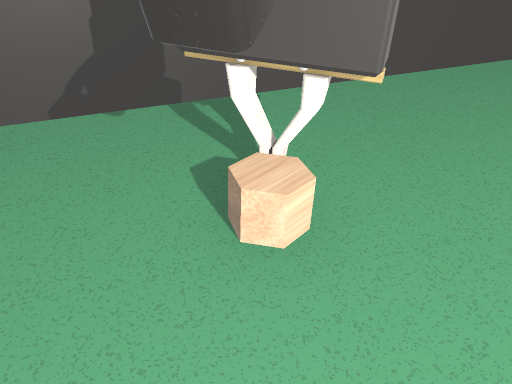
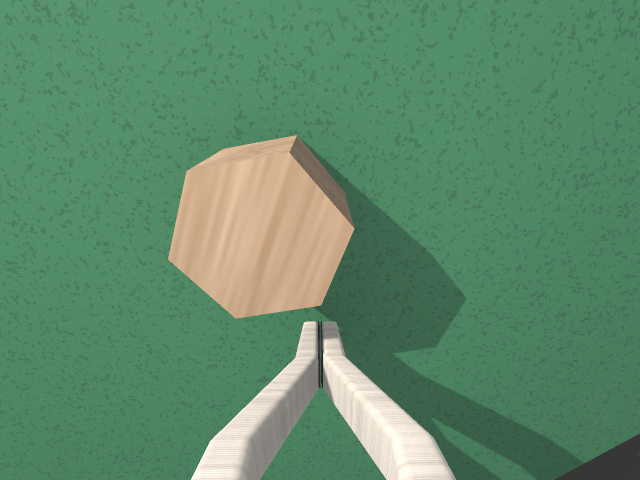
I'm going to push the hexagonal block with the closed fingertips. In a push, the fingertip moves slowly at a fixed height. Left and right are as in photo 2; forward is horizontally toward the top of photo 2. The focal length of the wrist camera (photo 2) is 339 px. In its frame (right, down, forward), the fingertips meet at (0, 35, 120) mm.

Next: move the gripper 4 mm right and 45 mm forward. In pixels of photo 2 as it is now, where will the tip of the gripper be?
(332, 218)

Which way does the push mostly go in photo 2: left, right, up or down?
up

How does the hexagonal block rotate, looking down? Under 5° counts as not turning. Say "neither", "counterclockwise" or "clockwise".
counterclockwise

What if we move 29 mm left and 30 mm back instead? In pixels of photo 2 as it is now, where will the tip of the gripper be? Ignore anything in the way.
(246, 399)
